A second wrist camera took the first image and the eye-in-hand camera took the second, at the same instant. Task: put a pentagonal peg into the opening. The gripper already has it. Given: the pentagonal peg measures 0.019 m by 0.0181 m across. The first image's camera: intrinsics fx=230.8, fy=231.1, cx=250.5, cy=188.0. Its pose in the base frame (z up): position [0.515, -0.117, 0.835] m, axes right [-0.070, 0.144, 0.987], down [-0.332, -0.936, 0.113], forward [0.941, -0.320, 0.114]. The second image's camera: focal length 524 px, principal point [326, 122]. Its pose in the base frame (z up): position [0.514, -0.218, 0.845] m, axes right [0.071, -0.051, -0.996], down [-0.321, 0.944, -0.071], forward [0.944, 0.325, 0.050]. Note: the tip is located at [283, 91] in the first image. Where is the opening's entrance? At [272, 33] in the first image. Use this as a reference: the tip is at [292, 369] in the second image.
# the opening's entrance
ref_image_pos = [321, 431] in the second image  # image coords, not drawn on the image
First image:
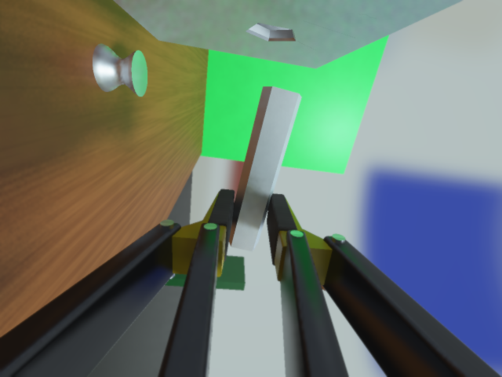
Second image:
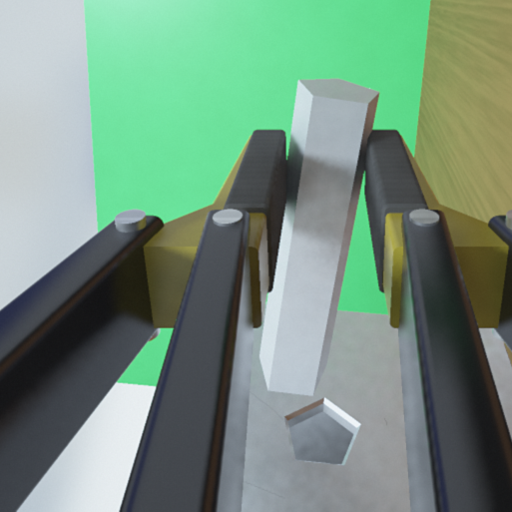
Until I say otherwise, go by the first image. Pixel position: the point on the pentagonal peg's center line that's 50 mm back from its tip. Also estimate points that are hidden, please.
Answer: [255, 191]
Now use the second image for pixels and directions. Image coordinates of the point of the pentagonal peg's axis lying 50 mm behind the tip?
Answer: [319, 208]
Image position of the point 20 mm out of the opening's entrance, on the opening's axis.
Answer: [324, 376]
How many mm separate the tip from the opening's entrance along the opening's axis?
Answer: 21.2 mm
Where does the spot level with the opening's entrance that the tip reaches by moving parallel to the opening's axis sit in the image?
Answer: [290, 427]
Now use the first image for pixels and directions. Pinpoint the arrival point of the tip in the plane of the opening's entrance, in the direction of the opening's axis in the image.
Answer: [292, 37]
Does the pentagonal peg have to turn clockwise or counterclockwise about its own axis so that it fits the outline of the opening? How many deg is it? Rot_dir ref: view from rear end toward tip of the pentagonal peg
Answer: Clockwise, 4.1 deg
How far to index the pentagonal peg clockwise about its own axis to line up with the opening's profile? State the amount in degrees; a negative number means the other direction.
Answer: 4.1
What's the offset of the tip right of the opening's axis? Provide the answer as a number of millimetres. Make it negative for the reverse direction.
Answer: 8.9
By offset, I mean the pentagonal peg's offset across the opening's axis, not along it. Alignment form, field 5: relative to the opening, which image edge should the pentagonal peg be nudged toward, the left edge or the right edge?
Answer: Left edge
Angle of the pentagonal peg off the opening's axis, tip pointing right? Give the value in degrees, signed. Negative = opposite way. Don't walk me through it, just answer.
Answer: 5.8
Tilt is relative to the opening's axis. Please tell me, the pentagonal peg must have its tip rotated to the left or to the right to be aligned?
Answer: To the left.
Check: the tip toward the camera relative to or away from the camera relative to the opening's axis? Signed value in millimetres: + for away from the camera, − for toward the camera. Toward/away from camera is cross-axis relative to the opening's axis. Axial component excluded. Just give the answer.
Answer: 1.5
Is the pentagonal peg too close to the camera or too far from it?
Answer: Too far
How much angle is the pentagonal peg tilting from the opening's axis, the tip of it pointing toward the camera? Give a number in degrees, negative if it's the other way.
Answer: -0.6
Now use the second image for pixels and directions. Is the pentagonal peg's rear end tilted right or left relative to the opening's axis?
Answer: Right
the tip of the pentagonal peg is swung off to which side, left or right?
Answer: left
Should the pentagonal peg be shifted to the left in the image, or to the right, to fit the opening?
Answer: It should be shifted to the right.
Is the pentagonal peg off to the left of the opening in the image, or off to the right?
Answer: It's off to the left.
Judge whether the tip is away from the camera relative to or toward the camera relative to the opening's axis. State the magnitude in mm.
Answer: Away, 0.7 mm
